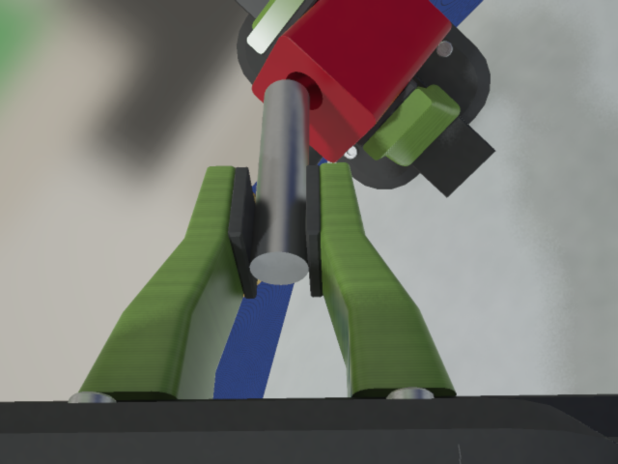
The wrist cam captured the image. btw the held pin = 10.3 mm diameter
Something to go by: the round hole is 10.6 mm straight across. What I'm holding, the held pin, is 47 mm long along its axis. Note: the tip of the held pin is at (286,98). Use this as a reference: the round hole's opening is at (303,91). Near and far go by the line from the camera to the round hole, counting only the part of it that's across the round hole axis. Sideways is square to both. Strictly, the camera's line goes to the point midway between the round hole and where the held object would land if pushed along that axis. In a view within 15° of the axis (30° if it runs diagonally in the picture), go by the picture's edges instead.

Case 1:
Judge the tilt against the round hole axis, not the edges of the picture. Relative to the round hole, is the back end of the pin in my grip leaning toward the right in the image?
Yes
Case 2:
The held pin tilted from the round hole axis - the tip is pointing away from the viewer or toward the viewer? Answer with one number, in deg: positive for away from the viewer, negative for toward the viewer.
21
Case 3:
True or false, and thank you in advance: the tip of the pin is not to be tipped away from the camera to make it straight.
True
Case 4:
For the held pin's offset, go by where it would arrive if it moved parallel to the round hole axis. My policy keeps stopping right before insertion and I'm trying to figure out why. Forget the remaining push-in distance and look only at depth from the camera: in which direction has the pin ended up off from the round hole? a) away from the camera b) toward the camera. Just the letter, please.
b
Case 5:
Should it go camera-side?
No.
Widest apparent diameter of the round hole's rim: 45 px
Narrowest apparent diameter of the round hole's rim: 29 px
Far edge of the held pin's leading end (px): (276,113)
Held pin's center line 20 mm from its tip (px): (284,160)
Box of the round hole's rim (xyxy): [285, 71, 322, 110]
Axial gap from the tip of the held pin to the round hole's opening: 7 mm
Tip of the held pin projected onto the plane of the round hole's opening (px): (304,80)
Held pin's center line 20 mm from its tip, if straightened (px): (234,152)
